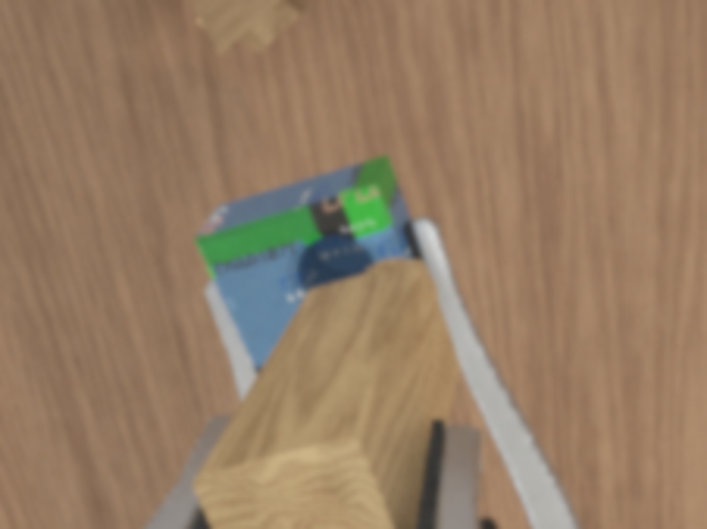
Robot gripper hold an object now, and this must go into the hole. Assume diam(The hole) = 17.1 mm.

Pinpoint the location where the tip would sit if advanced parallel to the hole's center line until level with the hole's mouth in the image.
[408, 258]
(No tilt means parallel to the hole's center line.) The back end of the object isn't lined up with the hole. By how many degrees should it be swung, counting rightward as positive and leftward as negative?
+3°
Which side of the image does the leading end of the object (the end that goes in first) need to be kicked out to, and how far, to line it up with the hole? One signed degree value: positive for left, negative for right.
3°
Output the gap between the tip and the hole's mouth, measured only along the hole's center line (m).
0.0177
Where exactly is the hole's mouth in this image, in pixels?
[335, 275]
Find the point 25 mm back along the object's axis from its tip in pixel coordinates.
[380, 342]
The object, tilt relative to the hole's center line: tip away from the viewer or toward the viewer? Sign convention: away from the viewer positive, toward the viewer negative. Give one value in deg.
+5
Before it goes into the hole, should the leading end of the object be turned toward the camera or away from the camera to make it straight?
toward
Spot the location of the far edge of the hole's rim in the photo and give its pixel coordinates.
[324, 309]
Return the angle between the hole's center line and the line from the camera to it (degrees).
26
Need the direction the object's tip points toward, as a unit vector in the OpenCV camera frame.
[0.07, -0.34, 0.94]
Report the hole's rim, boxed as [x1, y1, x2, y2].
[295, 238, 375, 311]
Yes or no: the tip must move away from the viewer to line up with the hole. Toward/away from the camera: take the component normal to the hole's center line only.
Yes
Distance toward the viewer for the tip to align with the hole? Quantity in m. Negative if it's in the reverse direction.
-0.0092
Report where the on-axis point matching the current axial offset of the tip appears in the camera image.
[320, 312]
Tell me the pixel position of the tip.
[399, 294]
